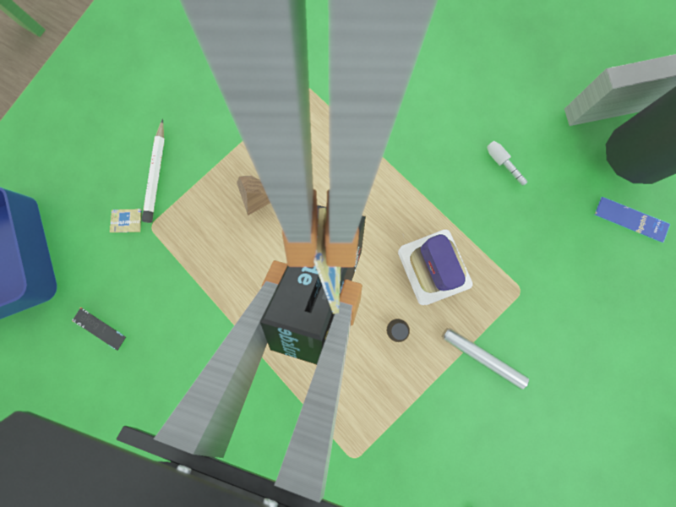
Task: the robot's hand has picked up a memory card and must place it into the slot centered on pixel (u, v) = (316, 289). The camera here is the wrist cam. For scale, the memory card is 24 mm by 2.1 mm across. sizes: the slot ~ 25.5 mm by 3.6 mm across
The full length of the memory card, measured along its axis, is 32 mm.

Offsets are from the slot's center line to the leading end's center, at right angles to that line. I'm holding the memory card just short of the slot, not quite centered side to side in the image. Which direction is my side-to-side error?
Rightward.
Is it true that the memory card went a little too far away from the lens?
No
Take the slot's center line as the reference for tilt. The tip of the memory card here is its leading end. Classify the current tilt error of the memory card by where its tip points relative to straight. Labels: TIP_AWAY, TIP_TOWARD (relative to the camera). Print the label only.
TIP_TOWARD
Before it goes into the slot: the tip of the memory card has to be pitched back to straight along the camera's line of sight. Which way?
Away from the lens
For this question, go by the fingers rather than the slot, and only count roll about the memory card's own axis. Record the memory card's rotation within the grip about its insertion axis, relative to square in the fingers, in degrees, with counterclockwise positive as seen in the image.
-2.1°
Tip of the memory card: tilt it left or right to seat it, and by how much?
Left by 11.0°
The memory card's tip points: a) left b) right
b
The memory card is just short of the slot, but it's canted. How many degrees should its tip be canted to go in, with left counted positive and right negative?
+11.0°
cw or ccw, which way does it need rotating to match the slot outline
cw
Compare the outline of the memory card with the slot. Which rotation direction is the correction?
Clockwise
